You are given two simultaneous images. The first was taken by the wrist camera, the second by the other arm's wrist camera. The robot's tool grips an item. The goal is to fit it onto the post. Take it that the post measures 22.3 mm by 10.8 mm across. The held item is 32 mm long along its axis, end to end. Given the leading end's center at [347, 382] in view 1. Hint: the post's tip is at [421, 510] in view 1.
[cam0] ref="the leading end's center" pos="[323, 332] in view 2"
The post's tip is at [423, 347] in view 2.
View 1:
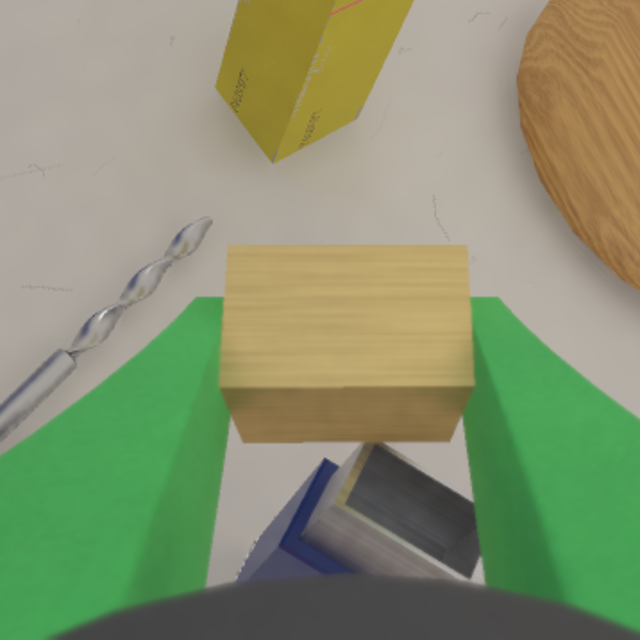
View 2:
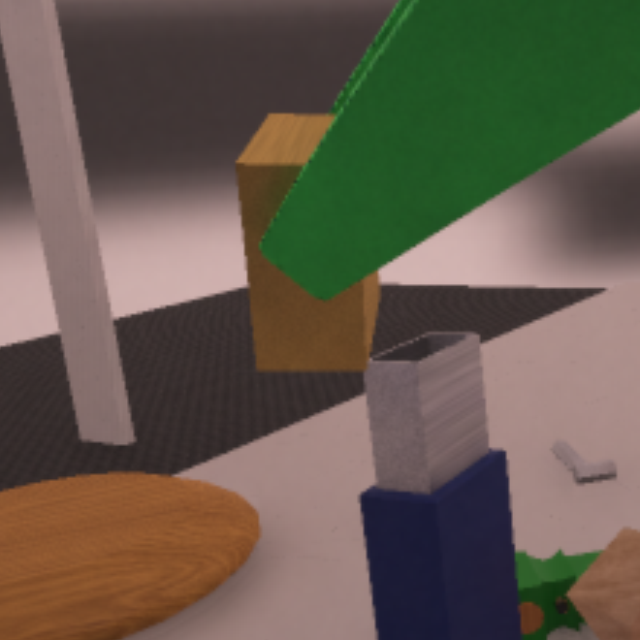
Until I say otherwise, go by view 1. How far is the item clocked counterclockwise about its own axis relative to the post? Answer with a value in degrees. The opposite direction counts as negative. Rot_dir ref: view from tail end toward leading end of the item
28

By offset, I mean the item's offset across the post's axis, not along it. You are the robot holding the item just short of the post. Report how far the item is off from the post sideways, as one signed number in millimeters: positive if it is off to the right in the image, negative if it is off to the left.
-12 mm

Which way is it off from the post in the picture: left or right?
Left

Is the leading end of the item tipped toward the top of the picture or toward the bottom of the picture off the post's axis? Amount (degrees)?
up, 6 degrees

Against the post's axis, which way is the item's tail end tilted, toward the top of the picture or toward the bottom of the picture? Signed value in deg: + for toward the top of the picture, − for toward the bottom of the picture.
-6

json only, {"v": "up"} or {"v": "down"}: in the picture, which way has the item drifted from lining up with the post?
{"v": "up"}

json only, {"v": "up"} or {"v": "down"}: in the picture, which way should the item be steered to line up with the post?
{"v": "down"}

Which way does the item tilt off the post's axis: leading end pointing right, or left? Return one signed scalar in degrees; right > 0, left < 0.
14

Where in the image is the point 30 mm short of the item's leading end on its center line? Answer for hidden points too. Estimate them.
[347, 318]

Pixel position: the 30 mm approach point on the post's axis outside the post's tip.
[498, 448]

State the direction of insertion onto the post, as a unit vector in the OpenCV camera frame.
[-0.27, 0.54, 0.79]

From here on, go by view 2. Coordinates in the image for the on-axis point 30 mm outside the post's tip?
[404, 174]

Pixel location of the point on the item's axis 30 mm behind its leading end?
[310, 149]

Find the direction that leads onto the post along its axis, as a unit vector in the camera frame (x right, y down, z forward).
[0.07, 0.96, 0.25]

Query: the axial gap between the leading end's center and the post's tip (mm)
6 mm

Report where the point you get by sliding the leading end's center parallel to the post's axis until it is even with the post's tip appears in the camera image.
[328, 371]

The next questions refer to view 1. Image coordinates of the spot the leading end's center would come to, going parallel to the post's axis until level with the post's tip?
[336, 397]

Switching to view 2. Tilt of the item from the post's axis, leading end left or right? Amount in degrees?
left, 4 degrees

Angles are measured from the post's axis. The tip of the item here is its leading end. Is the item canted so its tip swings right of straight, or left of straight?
Left
